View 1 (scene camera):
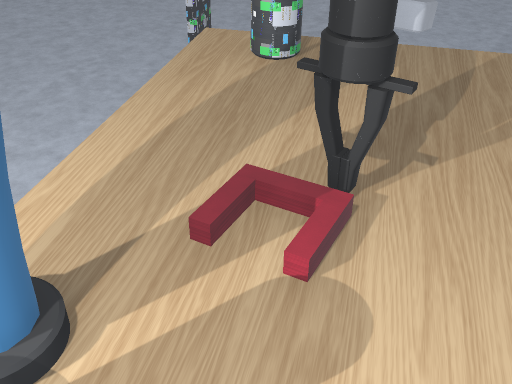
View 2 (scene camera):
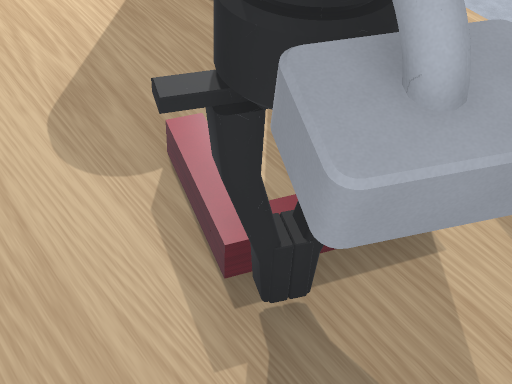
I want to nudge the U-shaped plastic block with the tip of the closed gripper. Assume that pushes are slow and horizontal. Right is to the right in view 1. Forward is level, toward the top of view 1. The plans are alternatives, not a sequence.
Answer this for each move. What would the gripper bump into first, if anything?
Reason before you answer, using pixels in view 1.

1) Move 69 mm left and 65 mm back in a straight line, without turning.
Path of the gripper's tip: [341, 185] to [264, 230]
Height above the table: 13 mm to 13 mm
After 12 mm, a finger hits the U-shaped plastic block at [336, 189].
Answer: The U-shaped plastic block

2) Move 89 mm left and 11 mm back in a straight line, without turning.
Path of the gripper's tip: [341, 185] to [241, 191]
Height above the table: 13 mm to 13 mm
After 19 mm, a finger hits the U-shaped plastic block at [323, 185].
Answer: The U-shaped plastic block

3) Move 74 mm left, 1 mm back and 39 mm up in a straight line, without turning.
Path of the gripper's tip: [341, 185] to [258, 146]
Height above the table: 13 mm to 52 mm
Nothing is in the way.
Answer: Nothing

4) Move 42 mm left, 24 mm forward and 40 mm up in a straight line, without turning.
Path of the gripper's tip: [341, 185] to [294, 131]
Height above the table: 13 mm to 54 mm
Nothing is in the way.
Answer: Nothing

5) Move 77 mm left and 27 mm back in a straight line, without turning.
Path of the gripper's tip: [341, 185] to [255, 202]
Height above the table: 13 mm to 13 mm
After 15 mm, a finger hits the U-shaped plastic block at [329, 187].
Answer: The U-shaped plastic block
